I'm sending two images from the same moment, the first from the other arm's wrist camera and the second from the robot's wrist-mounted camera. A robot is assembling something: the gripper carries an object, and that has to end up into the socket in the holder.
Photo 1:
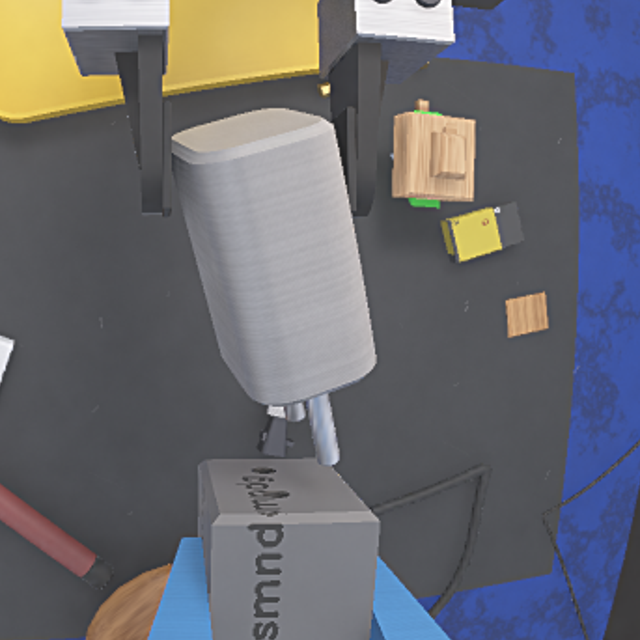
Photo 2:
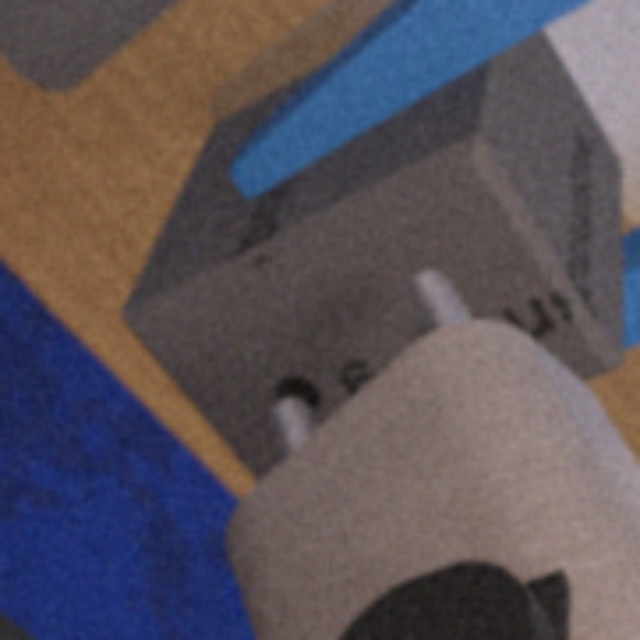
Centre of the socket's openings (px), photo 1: (269, 481)
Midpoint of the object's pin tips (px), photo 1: (311, 438)
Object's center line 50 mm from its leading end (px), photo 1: (260, 202)
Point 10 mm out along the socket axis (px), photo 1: (270, 435)
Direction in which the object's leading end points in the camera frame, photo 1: [0.26, 0.87, 0.42]
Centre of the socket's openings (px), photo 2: (368, 364)
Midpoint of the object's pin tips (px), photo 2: (356, 350)
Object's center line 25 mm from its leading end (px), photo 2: (437, 526)
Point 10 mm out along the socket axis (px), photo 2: (355, 422)
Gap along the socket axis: 10.3 mm
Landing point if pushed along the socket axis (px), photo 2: (370, 292)
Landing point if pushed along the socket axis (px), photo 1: (309, 487)

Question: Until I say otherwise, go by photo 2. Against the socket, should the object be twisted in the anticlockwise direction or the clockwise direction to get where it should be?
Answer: clockwise

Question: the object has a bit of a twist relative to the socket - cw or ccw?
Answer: ccw

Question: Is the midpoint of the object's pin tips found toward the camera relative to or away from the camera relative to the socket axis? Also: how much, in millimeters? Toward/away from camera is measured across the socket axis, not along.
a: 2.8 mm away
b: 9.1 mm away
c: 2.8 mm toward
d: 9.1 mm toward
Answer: d

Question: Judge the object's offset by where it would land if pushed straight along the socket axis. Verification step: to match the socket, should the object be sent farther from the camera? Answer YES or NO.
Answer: YES

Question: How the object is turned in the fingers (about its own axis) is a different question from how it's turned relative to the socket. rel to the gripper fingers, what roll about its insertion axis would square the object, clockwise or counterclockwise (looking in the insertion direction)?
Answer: clockwise

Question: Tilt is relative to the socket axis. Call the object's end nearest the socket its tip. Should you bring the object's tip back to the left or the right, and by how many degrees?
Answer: The right, 24.3°

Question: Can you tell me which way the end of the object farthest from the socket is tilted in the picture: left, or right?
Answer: Right

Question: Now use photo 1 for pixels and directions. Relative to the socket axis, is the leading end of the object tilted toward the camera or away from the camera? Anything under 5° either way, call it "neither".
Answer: Away

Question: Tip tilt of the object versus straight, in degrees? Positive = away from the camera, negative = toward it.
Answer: +21.5°

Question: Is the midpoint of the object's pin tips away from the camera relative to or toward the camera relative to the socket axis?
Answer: Toward

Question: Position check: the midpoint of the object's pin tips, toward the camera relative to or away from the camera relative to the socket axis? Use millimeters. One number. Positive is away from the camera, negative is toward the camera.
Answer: -3.8
